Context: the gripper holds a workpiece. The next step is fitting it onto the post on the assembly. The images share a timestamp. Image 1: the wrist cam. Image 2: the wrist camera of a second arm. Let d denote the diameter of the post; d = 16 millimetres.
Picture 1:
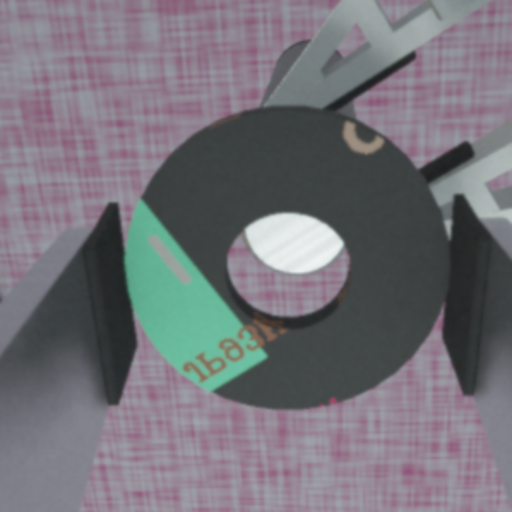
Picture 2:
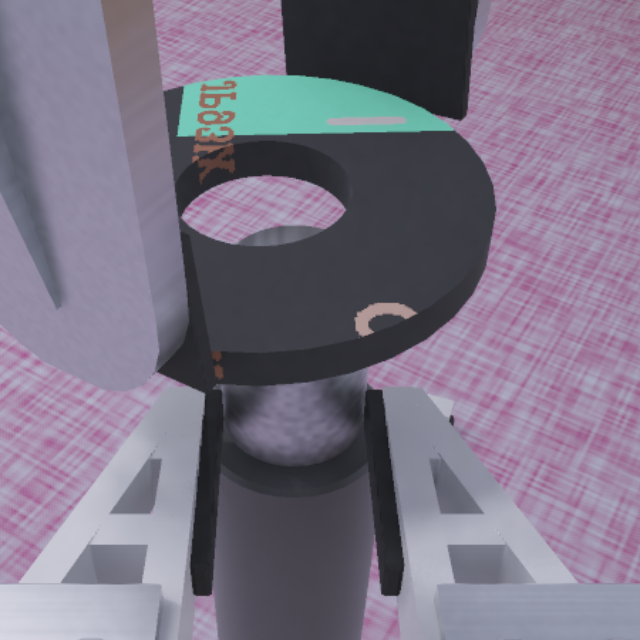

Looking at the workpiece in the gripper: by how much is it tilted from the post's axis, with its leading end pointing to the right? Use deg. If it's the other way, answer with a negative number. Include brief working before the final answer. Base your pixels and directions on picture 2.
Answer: Leading end at (264, 225)
10 mm back along its center line: (260, 134)
If it were straight, that would be at (262, 132)
The difference has a component of 2.7 px to the left
At about 11.21 px/mm, that's 2.7 / 11.21 = 0.2 mm
Its rear end leans asin(0.2 / 10) = 1° that way, so its leading end points to the right
Answer: +1
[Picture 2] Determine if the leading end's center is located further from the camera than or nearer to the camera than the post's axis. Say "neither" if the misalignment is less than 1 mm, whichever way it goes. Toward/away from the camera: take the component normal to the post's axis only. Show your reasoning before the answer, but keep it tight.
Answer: Picture 2: leading end at (264, 225), post at (295, 267)
Picture 1: leading end at (288, 262), post at (296, 226)
Let g be the gap along the axis, d the offset away from picture 2's camera, and s the offset to the right in picture 2
s ≈ -3.0 mm
In picture 2 it looks 4.0 mm out along the axis: 0.79 g + 0.61 d + 0.01 s = 4.0
In picture 1 it looks -0.5 mm across the axis (right is positive): -0.77 d - 0.64 s = -0.5
Solving: g = 2.7 mm, d = 3.1 mm
Answer: Further
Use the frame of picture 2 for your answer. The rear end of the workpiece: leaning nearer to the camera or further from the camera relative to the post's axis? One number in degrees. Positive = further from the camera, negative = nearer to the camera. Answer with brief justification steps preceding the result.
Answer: If it were straight, the workpiece would be seen about 55° from end-on
It's seen about 53° from end-on
Its rear end leans 55 - 53 = 2° nearer to the camera, so its leading end points further from the camera
Answer: -2
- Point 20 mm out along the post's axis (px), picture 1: (290, 285)
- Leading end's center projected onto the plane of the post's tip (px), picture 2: (264, 247)
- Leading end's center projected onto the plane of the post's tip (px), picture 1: (289, 255)
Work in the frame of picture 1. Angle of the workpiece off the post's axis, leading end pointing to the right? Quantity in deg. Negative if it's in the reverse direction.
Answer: -2
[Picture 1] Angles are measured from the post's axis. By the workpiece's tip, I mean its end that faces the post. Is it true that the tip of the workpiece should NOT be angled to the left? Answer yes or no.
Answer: yes
